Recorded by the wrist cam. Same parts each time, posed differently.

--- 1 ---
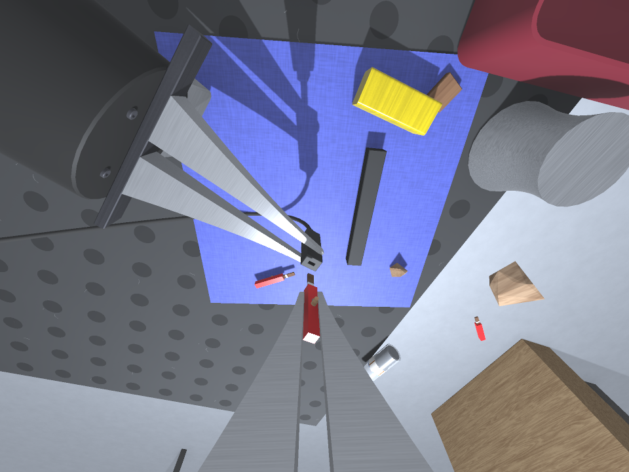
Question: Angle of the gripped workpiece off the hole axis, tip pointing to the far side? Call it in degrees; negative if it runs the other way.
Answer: 0.0

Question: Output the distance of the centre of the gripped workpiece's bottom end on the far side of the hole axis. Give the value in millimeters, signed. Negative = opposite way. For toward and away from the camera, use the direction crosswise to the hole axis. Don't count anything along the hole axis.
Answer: 3
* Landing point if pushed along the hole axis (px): (310, 267)
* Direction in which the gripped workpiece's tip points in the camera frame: [-0.03, -0.47, 0.88]

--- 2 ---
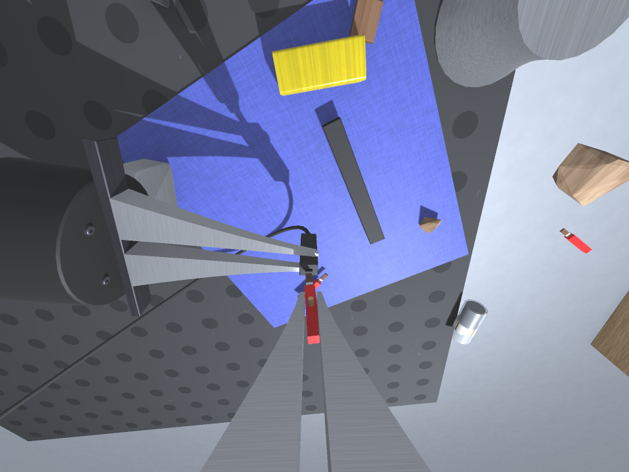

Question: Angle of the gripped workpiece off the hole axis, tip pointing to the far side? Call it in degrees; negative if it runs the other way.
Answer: -0.7

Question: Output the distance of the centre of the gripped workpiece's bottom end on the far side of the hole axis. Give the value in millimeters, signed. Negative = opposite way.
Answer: 1
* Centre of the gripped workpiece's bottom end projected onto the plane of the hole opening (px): (308, 271)
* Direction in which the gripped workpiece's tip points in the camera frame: [-0.08, -0.50, 0.86]

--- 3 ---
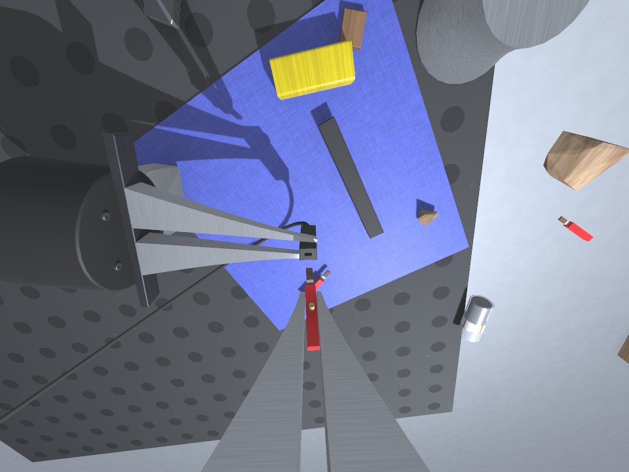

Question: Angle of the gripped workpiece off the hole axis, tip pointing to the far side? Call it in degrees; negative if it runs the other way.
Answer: -21.2

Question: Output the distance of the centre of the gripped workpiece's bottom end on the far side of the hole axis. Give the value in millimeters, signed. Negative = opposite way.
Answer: 2
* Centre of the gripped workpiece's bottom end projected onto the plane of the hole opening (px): (309, 257)
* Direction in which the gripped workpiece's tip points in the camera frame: [-0.06, -0.72, 0.69]

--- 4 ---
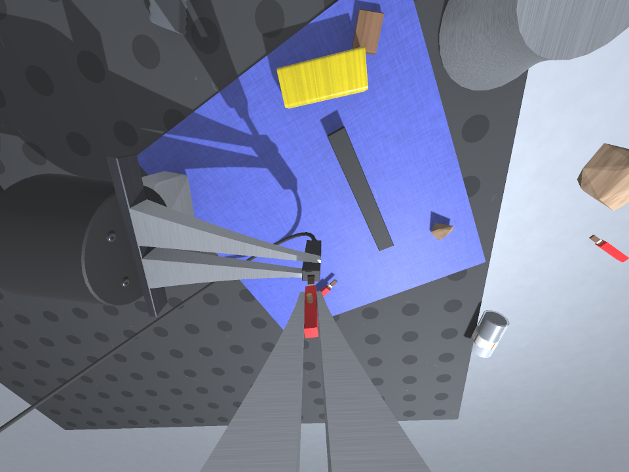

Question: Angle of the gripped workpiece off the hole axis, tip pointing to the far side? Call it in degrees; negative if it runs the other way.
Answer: 6.9

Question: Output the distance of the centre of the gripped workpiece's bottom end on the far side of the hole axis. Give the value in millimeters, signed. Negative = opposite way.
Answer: -1
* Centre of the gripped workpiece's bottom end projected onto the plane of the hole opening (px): (311, 274)
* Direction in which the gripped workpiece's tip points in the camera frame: [-0.01, -0.37, 0.93]

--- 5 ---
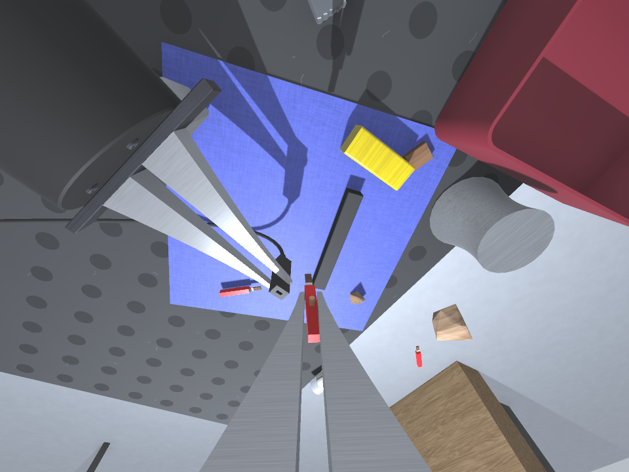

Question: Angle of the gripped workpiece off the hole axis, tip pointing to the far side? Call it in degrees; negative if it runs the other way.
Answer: -0.2

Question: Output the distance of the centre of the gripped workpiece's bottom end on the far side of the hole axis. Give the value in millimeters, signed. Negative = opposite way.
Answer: -25
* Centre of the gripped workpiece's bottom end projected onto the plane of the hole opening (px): (307, 265)
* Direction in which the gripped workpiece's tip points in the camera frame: [-0.09, -0.48, 0.87]

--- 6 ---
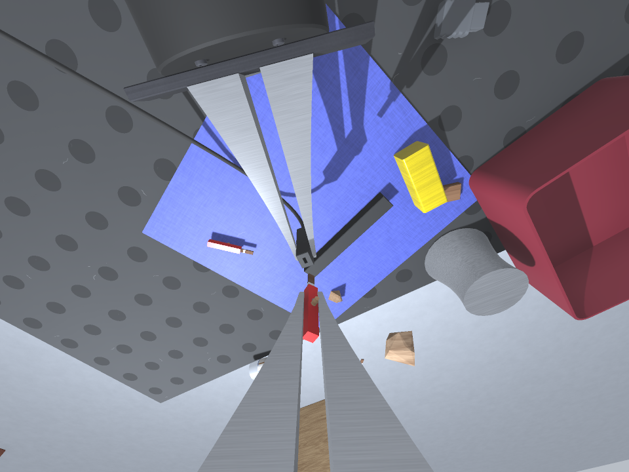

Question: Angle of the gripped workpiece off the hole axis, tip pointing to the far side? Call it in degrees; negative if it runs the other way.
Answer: 2.1

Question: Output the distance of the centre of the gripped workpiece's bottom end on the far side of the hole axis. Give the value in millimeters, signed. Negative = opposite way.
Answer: 1
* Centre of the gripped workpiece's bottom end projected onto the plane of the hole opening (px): (310, 261)
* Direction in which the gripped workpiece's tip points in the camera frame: [-0.01, -0.45, 0.89]
